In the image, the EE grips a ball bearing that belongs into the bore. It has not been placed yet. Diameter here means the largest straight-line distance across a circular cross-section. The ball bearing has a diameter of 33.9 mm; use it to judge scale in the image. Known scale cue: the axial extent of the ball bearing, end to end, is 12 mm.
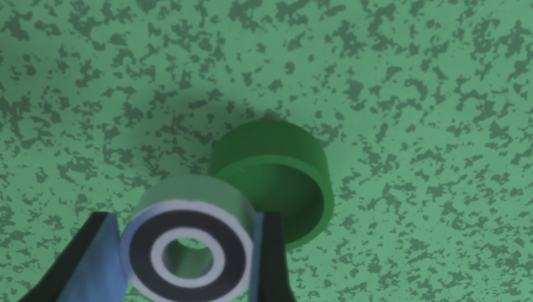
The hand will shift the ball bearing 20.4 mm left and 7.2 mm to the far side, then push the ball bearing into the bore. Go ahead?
Not yet. That move goes the wrong way. Swing the ball bearing's rear end 3° right and 9° to the far side, pivoting on its leading end. Shift the ball bearing 20.4 mm right and 7.2 mm to the far side. Then guide it straight in.

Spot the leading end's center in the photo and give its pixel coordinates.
[196, 229]

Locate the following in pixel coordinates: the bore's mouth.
[268, 207]

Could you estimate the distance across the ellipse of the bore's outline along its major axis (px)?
112 px

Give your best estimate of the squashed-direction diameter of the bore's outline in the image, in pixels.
83 px

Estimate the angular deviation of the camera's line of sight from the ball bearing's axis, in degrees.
37°

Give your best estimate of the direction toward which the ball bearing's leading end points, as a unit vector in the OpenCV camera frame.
[0.00, -0.39, 0.92]

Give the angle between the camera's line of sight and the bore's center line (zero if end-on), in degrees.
43°

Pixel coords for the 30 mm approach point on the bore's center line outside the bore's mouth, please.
[270, 288]

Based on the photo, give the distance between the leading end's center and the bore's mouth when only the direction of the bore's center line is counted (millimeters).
17.6 mm

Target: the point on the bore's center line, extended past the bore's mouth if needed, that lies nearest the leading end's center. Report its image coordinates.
[269, 250]

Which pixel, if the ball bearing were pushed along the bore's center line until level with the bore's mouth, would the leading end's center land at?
[203, 186]

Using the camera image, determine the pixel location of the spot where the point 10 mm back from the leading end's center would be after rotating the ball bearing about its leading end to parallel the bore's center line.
[191, 258]
